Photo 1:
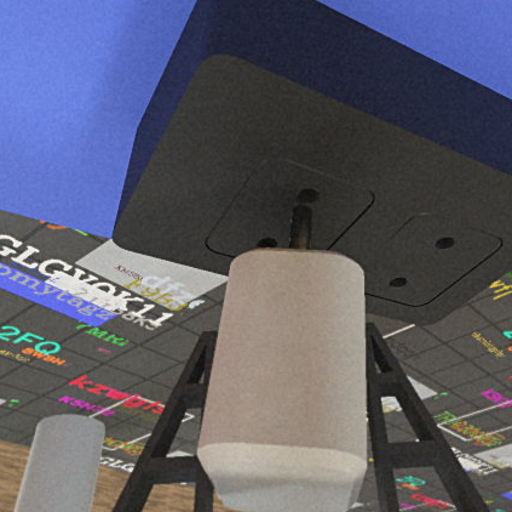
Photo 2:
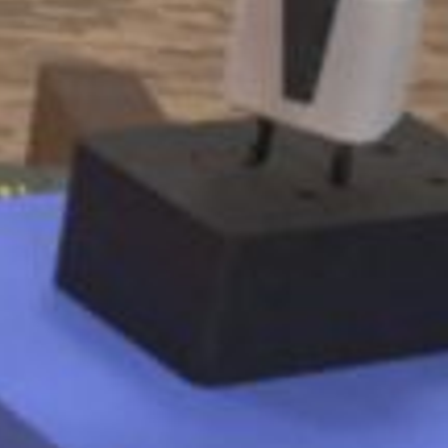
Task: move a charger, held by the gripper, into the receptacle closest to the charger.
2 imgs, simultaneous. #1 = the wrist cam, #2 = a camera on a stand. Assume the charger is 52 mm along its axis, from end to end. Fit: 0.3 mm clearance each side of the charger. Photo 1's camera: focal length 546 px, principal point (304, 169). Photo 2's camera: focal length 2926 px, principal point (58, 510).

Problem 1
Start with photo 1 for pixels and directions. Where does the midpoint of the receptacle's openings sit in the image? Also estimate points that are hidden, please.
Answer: (287, 222)
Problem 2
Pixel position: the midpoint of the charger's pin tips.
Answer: (302, 235)
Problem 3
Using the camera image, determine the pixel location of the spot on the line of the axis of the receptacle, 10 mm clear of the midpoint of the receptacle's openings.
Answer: (288, 258)
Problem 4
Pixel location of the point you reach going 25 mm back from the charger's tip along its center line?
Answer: (294, 338)
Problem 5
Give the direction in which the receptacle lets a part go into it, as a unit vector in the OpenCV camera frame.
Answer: [-0.06, -0.71, 0.70]
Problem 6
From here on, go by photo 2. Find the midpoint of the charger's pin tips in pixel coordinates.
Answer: (298, 170)
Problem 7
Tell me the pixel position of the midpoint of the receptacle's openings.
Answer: (279, 178)
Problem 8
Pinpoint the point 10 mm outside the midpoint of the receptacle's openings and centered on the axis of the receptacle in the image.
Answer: (288, 136)
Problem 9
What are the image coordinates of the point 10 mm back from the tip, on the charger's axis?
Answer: (306, 130)
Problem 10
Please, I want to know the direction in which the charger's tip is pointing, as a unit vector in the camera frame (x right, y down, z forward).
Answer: [-0.12, 0.82, 0.56]
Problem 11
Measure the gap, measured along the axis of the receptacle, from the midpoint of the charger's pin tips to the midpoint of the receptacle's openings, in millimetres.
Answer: 2
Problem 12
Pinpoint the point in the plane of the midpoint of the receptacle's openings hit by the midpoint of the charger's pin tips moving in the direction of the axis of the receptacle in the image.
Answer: (296, 178)
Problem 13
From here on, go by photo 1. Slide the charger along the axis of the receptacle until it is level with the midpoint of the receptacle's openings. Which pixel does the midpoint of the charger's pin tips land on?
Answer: (302, 229)
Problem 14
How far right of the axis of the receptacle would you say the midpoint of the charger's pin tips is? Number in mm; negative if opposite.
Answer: +3
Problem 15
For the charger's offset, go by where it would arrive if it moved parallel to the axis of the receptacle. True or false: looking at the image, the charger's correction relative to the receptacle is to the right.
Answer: False
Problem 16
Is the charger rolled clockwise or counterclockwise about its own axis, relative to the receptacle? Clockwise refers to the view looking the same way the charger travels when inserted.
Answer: Counterclockwise
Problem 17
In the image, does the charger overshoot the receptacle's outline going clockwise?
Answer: No.
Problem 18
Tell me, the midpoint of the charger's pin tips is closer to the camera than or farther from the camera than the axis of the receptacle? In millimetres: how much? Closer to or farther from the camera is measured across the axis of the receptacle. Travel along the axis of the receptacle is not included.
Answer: 3 mm farther
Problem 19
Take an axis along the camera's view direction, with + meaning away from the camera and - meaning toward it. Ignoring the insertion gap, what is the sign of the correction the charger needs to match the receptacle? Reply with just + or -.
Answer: -
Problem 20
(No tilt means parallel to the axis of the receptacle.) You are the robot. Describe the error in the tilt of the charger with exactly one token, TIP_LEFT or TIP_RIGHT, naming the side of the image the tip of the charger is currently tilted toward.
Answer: TIP_RIGHT
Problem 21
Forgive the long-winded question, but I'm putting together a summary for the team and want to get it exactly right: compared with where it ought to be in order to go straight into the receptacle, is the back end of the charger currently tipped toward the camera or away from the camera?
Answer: Away
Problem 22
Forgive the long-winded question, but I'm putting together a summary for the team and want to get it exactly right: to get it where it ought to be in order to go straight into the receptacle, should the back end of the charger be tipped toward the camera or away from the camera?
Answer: Toward
